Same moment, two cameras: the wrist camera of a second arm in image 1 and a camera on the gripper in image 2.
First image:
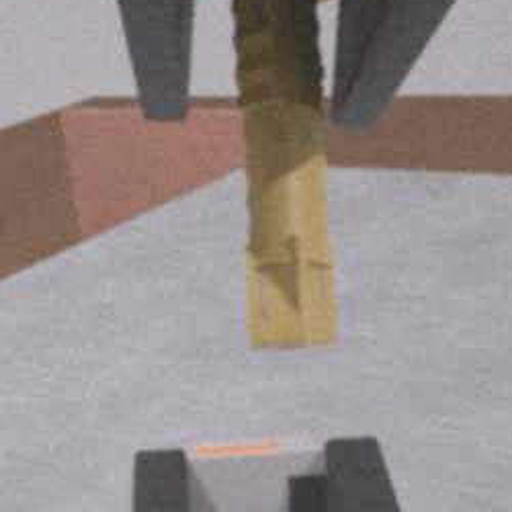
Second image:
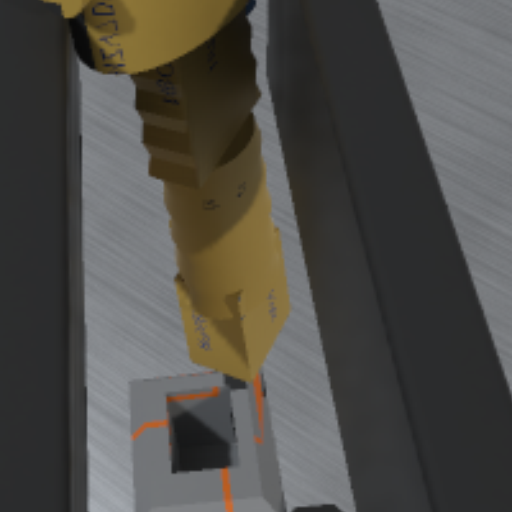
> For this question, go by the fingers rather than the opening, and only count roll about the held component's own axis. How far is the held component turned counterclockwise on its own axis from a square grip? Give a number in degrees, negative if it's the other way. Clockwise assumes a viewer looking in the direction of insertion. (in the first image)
-31

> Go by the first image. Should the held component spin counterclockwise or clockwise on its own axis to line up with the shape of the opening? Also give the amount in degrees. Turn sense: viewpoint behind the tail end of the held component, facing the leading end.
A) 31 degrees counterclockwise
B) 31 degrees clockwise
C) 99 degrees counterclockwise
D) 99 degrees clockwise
A

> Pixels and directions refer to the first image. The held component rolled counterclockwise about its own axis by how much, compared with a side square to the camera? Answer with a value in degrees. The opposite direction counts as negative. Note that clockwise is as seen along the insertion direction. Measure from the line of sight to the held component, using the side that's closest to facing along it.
-26

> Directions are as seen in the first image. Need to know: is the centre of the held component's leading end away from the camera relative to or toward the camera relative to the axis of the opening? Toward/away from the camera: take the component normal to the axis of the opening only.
away

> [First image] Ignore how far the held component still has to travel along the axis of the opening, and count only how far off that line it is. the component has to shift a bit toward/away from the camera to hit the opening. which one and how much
toward, 2.2 mm

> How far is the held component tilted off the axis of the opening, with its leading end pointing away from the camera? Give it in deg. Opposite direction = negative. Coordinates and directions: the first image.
1

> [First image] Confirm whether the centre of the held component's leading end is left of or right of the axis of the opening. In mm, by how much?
right, 5.9 mm

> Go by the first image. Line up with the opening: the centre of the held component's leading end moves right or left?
left
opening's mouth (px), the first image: (252,437)
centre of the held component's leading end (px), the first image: (294,346)
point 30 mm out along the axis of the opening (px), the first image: (236,194)
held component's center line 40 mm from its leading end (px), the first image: (277,23)
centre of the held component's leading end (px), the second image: (241,338)
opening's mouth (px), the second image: (201,428)
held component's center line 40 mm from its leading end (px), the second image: (190,37)
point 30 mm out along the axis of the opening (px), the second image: (157,226)
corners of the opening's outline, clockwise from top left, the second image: (165,392), (229,385), (240,466), (171,473)
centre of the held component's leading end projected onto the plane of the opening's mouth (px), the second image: (254,408)
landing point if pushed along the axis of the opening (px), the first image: (300,434)
